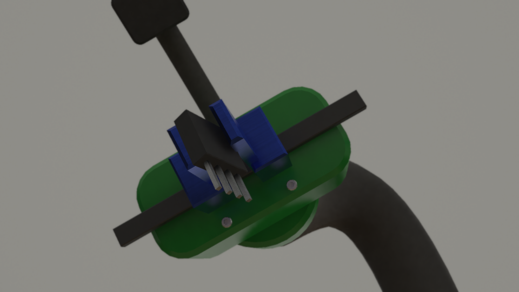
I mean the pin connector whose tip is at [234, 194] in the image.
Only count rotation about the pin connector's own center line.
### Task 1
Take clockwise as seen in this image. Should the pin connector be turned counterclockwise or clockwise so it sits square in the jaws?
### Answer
clockwise
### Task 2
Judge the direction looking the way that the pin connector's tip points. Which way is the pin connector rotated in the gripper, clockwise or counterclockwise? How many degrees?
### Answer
20° clockwise
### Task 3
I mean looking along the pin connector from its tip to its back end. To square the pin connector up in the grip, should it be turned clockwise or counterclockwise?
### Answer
clockwise
